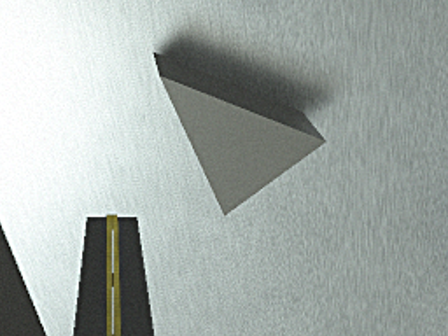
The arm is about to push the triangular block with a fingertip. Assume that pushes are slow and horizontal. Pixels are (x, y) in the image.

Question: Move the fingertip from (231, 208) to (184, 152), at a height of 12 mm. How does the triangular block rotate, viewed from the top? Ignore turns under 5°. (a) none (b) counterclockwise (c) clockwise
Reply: c
